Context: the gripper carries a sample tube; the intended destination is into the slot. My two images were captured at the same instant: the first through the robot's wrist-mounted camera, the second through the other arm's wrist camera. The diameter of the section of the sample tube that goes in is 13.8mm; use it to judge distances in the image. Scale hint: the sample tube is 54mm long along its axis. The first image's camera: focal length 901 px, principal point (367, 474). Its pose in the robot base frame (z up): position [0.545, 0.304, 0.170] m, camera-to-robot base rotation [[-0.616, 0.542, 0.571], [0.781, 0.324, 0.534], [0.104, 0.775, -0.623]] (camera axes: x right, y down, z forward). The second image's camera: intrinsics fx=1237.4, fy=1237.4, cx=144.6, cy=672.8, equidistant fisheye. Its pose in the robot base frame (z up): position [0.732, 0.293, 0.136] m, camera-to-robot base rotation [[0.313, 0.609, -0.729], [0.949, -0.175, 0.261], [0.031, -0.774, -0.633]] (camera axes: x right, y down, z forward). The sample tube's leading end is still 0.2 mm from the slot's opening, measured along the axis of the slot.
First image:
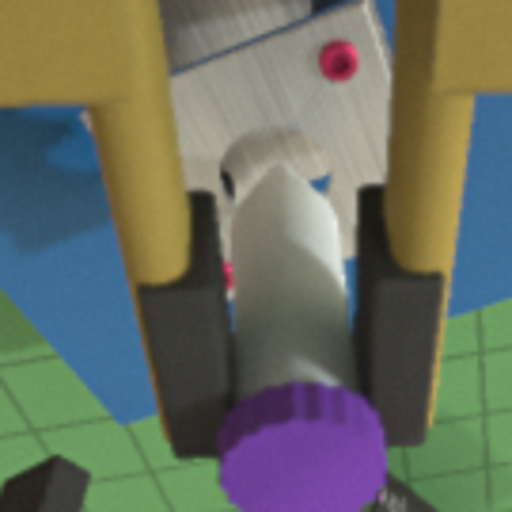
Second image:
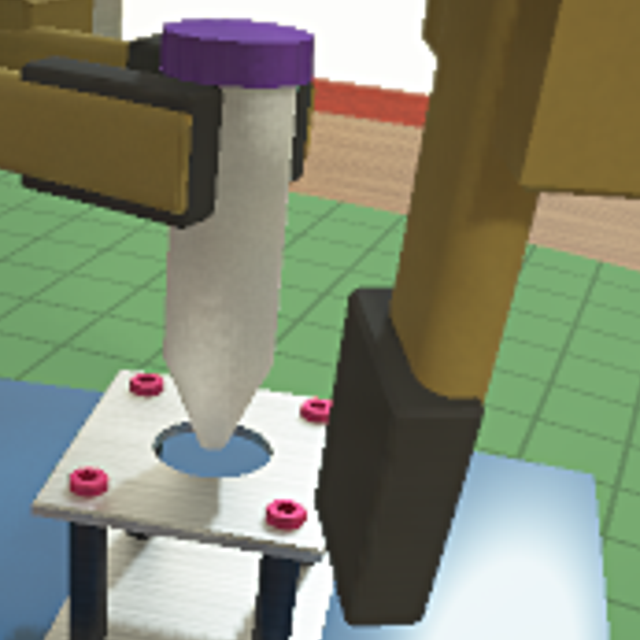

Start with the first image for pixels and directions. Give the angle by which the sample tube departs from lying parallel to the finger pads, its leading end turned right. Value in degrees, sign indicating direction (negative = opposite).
0
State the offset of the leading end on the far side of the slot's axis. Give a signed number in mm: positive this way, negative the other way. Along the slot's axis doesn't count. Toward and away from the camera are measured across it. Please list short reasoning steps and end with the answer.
The first image: leading end at (280, 175), slot at (275, 177)
The second image: leading end at (212, 443), slot at (212, 447)
Let g be the gap along the axis, d the offset away from the first image's camera, and s the offset to the right in the first image
s ≈ 0.7 mm
In the first image it looks -0.3 mm out along the axis: 0.54 g + 0.84 d = -0.3
In the second image it looks 0.5 mm out along the axis: 0.88 g - 0.24 d + 0.42 s = 0.5
Solving: g = 0.1 mm, d = -0.4 mm
Answer: -0.4
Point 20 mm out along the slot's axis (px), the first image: (282, 269)
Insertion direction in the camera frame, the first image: [-0.10, -0.78, 0.62]
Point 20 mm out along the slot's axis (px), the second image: (222, 304)
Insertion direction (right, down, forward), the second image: [-0.03, 0.77, 0.63]
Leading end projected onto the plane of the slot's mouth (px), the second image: (212, 444)
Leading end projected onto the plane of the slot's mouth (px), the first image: (280, 174)
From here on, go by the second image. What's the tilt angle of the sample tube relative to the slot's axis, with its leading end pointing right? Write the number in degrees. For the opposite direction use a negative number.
0
